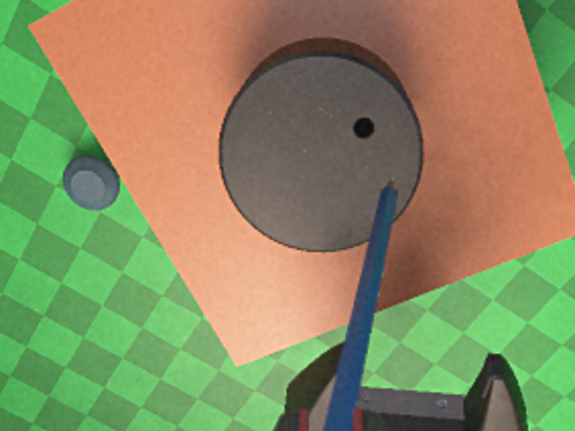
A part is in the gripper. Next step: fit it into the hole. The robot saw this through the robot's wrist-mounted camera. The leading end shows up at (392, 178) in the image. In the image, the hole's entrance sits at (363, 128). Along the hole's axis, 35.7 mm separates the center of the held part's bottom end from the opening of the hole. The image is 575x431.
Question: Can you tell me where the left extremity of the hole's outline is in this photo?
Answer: (353, 128)
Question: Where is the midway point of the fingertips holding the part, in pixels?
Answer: (330, 416)
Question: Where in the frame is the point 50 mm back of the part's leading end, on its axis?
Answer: (377, 250)
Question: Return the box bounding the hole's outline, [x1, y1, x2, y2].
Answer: [353, 118, 374, 138]
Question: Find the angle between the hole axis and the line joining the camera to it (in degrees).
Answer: 14 degrees
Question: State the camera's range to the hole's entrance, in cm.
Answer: 28.5 cm
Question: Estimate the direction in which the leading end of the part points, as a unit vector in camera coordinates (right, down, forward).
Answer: [0.20, -0.57, 0.79]
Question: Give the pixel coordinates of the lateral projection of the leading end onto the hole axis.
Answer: (367, 151)
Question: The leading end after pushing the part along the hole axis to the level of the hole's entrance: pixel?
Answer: (386, 152)
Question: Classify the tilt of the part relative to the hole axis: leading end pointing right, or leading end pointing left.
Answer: Right
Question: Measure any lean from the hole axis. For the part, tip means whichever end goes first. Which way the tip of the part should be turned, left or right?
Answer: It should be turned to the left.
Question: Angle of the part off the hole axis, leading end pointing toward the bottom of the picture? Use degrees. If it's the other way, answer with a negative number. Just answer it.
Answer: -9
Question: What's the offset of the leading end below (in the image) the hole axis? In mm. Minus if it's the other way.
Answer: 10
